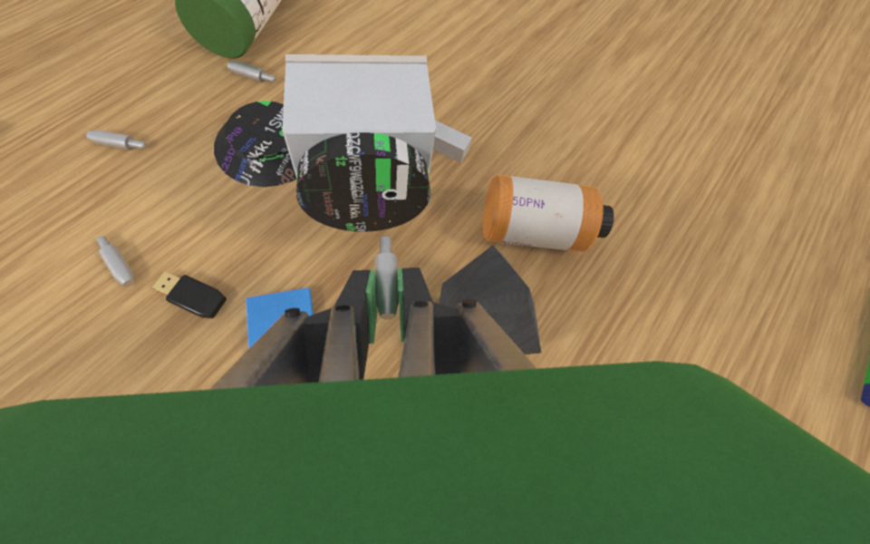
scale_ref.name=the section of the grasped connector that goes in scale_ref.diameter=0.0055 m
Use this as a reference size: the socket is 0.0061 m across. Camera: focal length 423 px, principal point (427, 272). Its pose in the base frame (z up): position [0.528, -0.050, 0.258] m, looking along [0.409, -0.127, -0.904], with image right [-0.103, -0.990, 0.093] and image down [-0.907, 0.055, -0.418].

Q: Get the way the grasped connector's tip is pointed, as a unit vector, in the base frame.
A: [1.00, -0.04, -0.07]

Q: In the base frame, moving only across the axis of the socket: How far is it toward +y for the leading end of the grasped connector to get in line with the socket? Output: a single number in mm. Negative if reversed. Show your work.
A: Move to the right ≈ 4.1 mm, along [0.00, -1.00, 0.05]
Move further from the camera ≈ 3.2 mm, along [0.00, -0.05, -1.00]
y: 4.1 × -1.0 + 3.2 × -0.05 = -4.3 mm
Answer: -4.3

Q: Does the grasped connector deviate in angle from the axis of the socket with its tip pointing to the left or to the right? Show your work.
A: Tip at (385, 238)
30 mm back along its center line: (387, 296)
If it were straight, that would be at (389, 298)
The difference has a component of 2.1 px to the left
At about 2.33 px/mm, that's 2.1 / 2.33 = 0.9 mm
Its back end leans asin(0.9 / 30) = 2° that way, so its tip points to the right
Answer: Right

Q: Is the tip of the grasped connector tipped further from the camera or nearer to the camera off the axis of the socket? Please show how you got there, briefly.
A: If it were straight, the grasped connector would be seen about 61° from end-on
It's seen about 56° from end-on
Its back end leans 61 - 56 = 5° nearer to the camera, so its tip points further from the camera
Answer: Further

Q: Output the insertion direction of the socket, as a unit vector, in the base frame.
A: [1.00, 0.00, 0.00]

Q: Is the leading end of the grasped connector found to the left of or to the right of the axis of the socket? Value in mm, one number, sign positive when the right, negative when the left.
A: -4.1

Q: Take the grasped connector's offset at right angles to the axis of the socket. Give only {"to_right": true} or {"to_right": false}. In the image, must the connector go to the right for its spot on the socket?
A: {"to_right": true}

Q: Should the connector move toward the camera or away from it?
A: away

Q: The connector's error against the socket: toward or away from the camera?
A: Toward

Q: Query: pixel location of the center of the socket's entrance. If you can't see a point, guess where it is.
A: (390, 194)

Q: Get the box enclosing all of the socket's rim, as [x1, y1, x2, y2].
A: [384, 191, 397, 198]

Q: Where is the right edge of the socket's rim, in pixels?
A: (397, 194)

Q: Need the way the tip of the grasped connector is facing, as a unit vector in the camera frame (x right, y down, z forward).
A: [-0.07, -0.87, 0.48]

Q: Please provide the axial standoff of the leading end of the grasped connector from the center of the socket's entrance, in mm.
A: 26.1

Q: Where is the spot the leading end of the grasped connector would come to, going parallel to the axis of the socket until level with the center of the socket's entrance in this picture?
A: (382, 191)

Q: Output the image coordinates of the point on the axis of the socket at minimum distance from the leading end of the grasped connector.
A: (394, 240)
